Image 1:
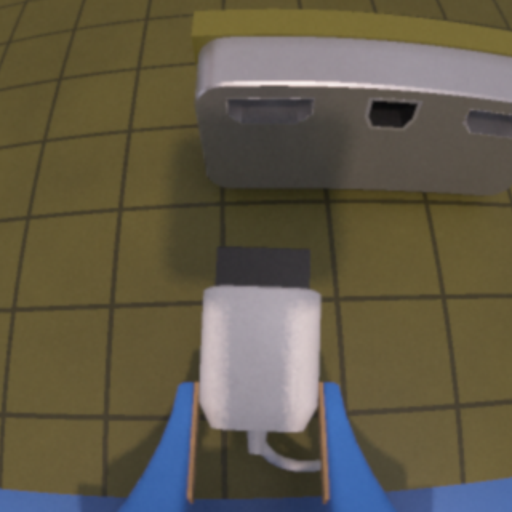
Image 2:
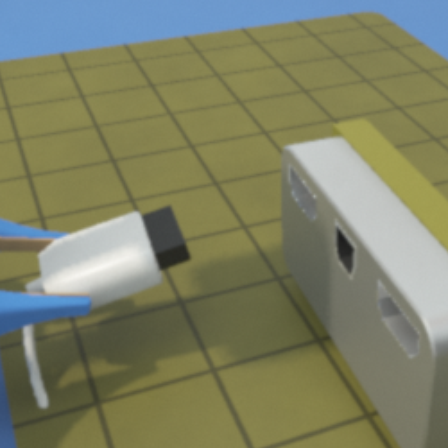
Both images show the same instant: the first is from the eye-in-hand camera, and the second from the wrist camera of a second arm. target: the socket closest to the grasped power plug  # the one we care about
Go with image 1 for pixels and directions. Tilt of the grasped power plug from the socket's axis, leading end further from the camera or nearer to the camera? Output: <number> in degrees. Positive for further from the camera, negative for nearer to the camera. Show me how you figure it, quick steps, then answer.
If it were straight, the grasped power plug would be seen about 64° from end-on
It's seen about 76° from end-on
Its back end leans 76 - 64 = 12° further from the camera, so its leading end points nearer to the camera
Answer: -12

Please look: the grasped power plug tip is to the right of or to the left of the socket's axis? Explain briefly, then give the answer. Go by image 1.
Leading end at (263, 251), socket at (270, 111)
Gap along the axis ≈ 39.6 mm
Pushed straight in, it lands at (262, 127)
Its miss has a component of 8.3 px to the left
Scale that way ≈ 3.61 px/mm
Offset = 8.3 / 3.61 = 2.3 mm
Answer: left

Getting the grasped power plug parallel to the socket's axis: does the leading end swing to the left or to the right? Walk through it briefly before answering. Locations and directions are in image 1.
Leading end at (263, 251)
30 mm back along its center line: (259, 375)
If it were straight, that would be at (264, 372)
The difference has a component of 5.3 px to the left
At about 4.31 px/mm, that's 5.3 / 4.31 = 1.2 mm
Its back end leans asin(1.2 / 30) = 2° that way, so its leading end points to the right
Answer: left

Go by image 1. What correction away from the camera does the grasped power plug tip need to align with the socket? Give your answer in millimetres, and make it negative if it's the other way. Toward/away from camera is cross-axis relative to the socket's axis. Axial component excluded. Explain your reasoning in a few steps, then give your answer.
Image 1: leading end at (263, 251), socket at (270, 111)
Image 2: leading end at (182, 234), socket at (302, 194)
Let g be the gap along the axis, d the offset away from image 1's camera, and s the offset to the right in image 1
s ≈ -2.3 mm
In image 1 it looks 34.2 mm out along the axis: 0.74 g + 0.67 d + 0.01 s = 34.2
In image 2 it looks 4.8 mm across the axis (down is positive): 0.84 d + 0.54 s = 4.8
Solving: g = 39.7 mm, d = 7.2 mm
Answer: -7.2

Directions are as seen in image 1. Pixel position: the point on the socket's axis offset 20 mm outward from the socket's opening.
(271, 169)

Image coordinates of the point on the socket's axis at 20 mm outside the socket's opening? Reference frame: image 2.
(243, 206)

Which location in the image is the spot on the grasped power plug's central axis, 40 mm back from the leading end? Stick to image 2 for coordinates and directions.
(56, 280)

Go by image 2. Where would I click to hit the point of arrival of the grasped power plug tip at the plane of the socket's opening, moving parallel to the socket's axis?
(299, 210)

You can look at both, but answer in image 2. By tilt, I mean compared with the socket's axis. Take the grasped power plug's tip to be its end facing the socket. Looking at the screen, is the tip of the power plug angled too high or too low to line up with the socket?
Too high
